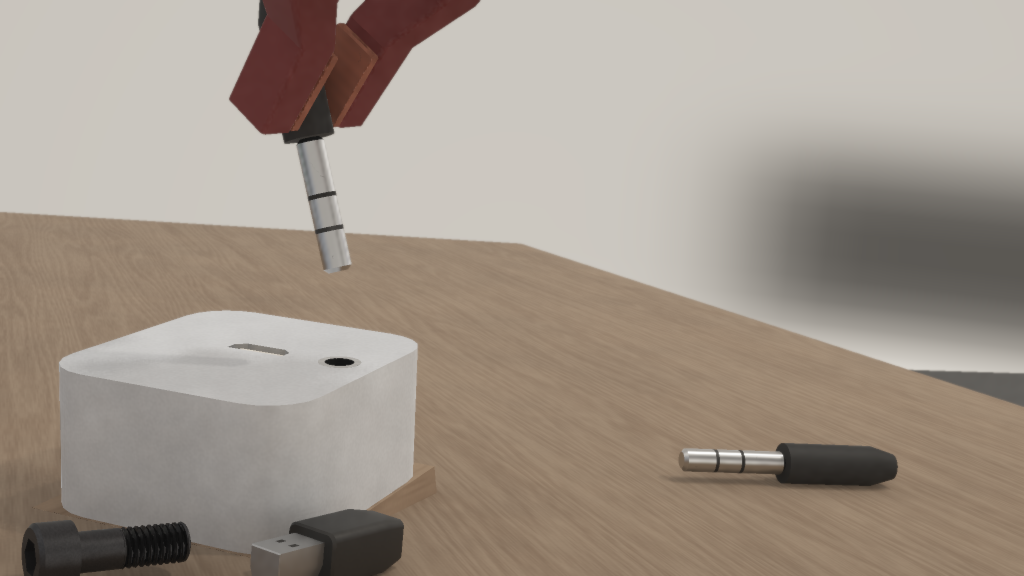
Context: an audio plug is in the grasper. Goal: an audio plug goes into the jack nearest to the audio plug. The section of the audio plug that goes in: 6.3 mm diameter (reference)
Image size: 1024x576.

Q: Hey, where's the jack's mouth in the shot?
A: (339, 362)
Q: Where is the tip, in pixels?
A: (338, 271)
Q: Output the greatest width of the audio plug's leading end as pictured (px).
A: 20 px
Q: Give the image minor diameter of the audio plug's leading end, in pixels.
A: 0 px
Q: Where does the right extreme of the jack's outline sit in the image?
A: (354, 362)
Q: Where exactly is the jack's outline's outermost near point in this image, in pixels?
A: (339, 366)
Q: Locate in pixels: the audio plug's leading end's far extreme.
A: (338, 271)
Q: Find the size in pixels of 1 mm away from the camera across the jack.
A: 1.2
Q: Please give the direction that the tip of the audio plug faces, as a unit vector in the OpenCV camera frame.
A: [0.21, 0.98, 0.04]
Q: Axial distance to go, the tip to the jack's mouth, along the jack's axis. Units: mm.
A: 21.1 mm
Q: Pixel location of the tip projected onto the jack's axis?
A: (341, 270)
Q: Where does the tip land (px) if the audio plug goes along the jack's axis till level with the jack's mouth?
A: (336, 363)
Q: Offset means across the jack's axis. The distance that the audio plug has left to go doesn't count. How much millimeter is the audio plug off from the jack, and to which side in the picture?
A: 0.8 mm to the left
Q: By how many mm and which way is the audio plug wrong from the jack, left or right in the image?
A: 0.8 mm left
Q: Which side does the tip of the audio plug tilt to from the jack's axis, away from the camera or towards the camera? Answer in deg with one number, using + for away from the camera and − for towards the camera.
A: -12
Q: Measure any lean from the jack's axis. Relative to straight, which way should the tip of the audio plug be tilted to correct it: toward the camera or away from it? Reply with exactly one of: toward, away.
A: away
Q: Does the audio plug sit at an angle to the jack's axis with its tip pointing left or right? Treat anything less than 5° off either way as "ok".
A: right
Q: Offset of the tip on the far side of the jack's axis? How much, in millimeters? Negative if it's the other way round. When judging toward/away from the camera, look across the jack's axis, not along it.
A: -1.3
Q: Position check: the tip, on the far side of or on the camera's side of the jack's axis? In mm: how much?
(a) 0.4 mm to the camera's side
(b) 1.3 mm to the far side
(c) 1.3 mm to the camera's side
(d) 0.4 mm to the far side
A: c
